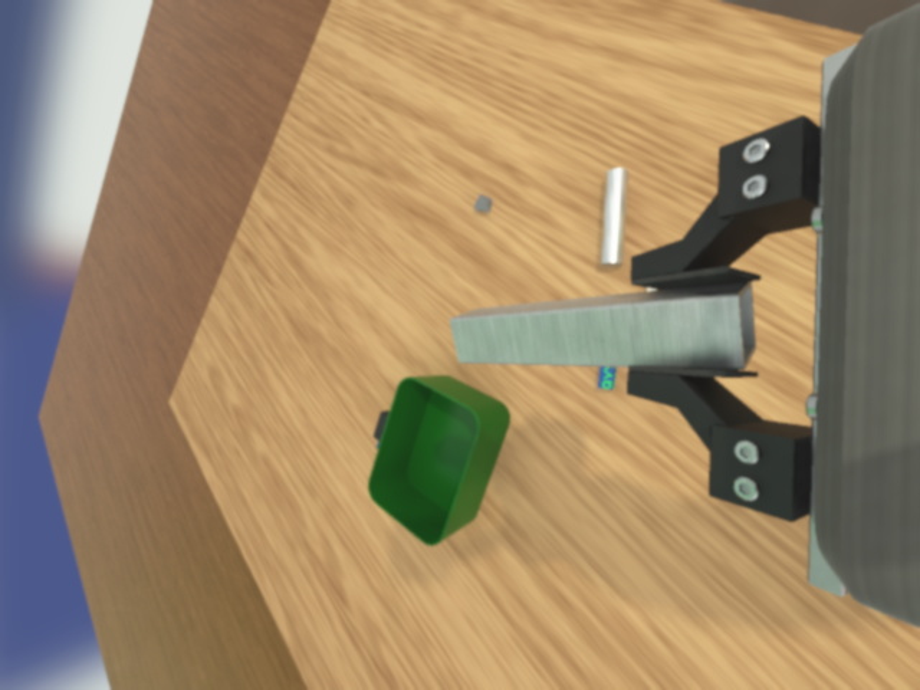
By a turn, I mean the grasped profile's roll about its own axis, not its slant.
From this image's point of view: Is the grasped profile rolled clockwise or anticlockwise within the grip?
anticlockwise

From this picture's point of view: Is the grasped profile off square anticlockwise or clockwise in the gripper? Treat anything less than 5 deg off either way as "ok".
anticlockwise

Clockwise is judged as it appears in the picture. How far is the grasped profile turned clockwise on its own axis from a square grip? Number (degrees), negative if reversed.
-19

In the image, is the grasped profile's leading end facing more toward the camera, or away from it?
away

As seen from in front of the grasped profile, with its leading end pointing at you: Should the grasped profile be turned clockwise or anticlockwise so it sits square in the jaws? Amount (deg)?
19 deg anticlockwise
